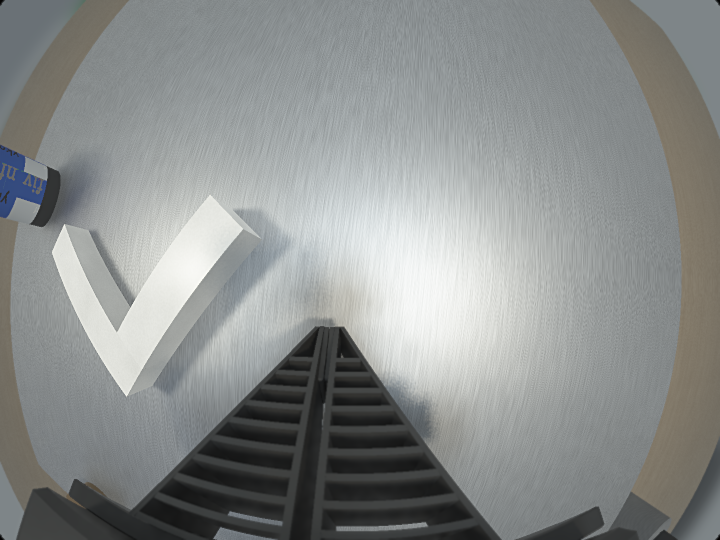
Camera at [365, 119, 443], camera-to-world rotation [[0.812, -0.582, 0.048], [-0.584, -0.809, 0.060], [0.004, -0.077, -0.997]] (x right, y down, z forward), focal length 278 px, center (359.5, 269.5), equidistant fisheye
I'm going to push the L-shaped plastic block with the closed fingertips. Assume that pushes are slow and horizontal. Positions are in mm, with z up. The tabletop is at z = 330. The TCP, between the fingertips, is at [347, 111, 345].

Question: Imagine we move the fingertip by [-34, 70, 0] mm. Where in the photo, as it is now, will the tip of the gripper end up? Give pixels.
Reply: [173, 241]

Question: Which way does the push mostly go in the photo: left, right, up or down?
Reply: left

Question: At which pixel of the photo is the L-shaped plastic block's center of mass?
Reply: [127, 296]

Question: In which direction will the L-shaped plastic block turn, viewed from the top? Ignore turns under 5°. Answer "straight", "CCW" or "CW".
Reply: CCW
